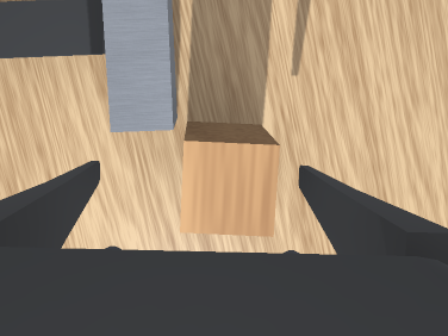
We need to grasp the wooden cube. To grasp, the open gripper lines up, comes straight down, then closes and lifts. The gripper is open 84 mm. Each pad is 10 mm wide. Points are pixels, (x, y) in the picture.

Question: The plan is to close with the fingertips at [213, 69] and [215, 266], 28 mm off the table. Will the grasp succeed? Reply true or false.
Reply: true
